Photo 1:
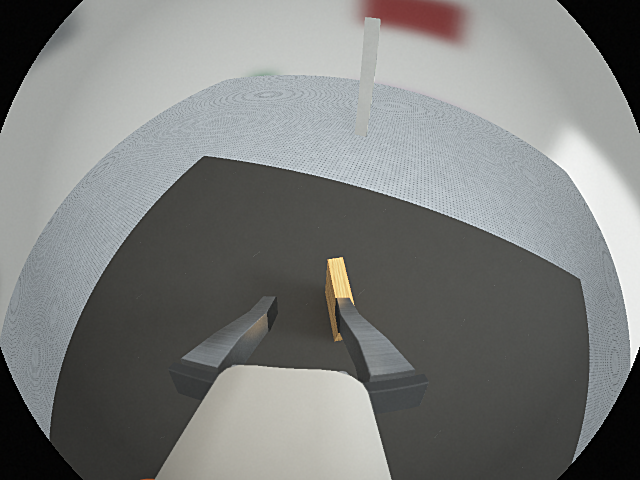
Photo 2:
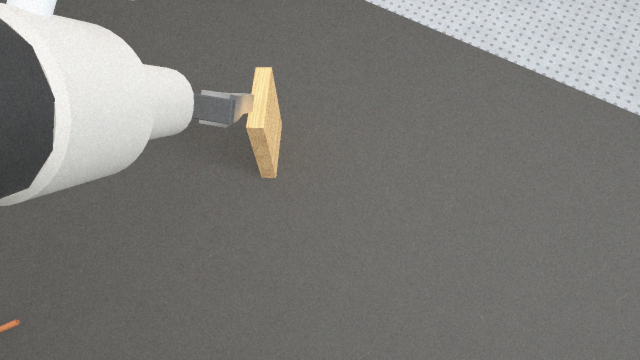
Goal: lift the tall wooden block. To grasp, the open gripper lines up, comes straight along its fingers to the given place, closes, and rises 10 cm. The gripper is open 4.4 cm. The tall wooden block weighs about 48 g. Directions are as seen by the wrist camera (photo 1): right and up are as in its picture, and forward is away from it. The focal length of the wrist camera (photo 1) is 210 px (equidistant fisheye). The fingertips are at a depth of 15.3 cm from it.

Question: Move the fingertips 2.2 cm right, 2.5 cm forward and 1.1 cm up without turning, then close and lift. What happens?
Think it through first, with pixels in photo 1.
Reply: Open fingertips: (308, 284) and (358, 284)
Their height above the table: 8.8 cm
Way in: clear.
The fingers overlap it by 0.4 cm from their tips.
Width at the pads: 1.5 cm
Once gripped, the pads press on it about 10° from head-on.
Weight: about 48 g
Center of mass: (338, 305)
The pads can hold that.
Answer: It's held firmly, and lifts cleanly.
